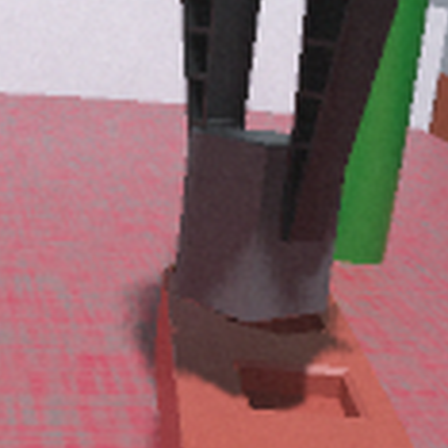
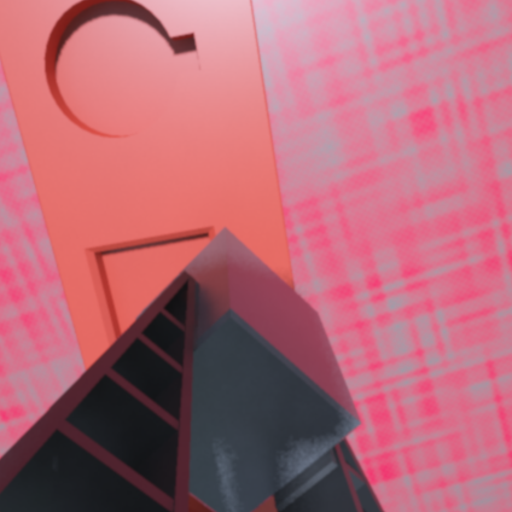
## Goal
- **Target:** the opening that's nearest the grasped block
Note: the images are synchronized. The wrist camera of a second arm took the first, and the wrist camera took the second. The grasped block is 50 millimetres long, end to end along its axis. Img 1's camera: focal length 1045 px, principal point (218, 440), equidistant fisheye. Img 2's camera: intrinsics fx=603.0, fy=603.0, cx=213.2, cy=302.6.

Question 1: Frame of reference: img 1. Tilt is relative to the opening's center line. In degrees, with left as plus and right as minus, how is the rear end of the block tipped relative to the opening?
+2°
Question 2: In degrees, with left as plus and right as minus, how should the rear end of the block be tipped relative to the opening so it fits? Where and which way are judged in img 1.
-2°
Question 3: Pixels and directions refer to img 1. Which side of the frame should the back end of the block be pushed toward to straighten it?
Right
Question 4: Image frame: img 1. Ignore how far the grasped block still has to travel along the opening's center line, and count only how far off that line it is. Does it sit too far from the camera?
No.
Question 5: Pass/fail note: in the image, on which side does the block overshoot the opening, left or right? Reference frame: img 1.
Left
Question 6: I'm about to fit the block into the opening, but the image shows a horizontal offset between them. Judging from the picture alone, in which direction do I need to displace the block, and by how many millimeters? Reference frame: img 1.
Right, 19 mm.
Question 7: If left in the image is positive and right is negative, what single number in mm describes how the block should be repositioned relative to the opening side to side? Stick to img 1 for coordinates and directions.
-19 mm
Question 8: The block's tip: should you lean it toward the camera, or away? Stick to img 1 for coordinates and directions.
away
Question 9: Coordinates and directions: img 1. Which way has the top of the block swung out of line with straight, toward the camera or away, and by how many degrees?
Away from the camera, 4°
